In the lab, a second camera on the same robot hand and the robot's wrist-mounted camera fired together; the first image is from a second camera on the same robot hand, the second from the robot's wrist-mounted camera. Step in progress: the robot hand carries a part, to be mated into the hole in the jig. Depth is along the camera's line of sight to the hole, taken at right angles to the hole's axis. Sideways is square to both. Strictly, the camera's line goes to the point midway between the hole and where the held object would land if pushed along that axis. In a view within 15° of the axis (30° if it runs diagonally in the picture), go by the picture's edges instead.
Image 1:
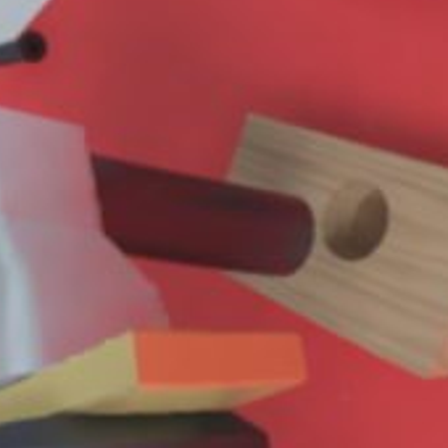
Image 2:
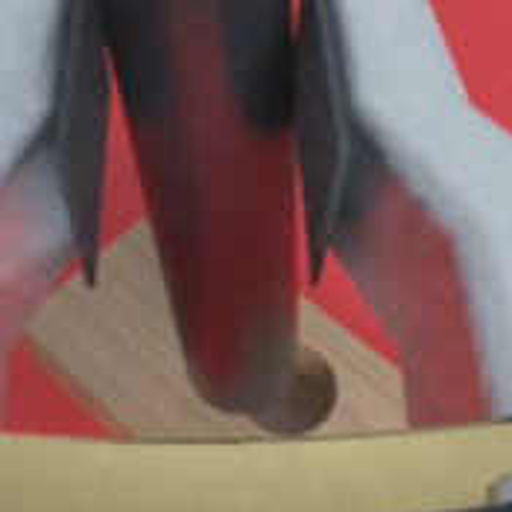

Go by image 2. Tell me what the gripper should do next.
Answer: Tilt the part's rear end 11° right, pivoting on its tip. Move the part 8.6 mm right and 4.5 mm away from the camera. Then slide it straight in.
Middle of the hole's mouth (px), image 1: (354,220)
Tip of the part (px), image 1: (286,236)
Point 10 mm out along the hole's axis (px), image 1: (329,215)
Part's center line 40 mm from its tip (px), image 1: (130,209)
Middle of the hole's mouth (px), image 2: (286,387)
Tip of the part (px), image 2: (242,364)
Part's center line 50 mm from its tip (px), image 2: (217,166)
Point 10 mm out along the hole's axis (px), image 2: (296,367)
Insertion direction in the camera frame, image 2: [-0.05, 0.68, 0.73]
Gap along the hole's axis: 14.0 mm
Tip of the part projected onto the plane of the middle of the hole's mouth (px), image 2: (233,392)
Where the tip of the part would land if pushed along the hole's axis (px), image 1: (323,242)
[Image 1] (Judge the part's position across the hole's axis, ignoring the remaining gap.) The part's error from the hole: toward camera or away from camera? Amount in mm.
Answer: Away from camera, 7.6 mm.
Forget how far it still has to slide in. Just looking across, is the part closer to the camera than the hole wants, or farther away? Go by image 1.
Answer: farther away
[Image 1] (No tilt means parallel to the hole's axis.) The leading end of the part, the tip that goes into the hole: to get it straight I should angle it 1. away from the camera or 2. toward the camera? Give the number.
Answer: 1
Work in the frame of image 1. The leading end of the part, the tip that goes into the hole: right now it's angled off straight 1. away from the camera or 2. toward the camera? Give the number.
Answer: 2
